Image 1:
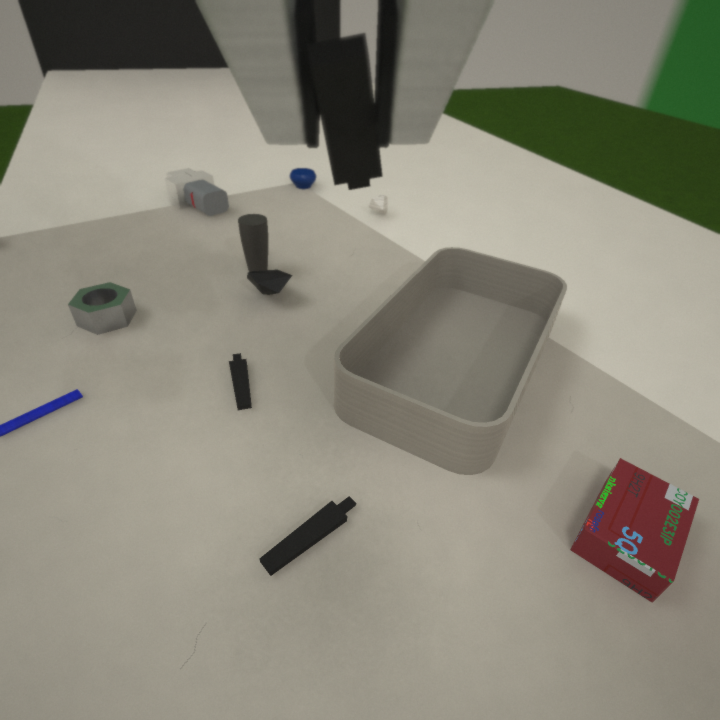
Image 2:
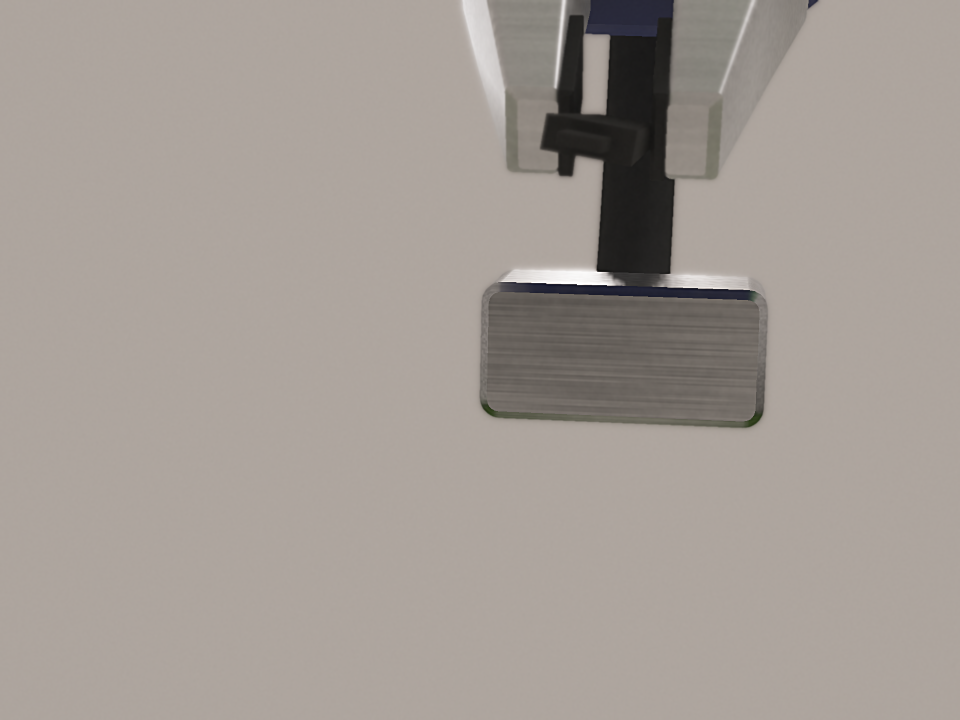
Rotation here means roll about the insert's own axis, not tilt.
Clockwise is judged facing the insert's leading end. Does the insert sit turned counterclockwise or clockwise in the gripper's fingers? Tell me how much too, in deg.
clockwise, 8 degrees

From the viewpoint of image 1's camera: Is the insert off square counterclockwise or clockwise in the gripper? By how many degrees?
counterclockwise, 8 degrees
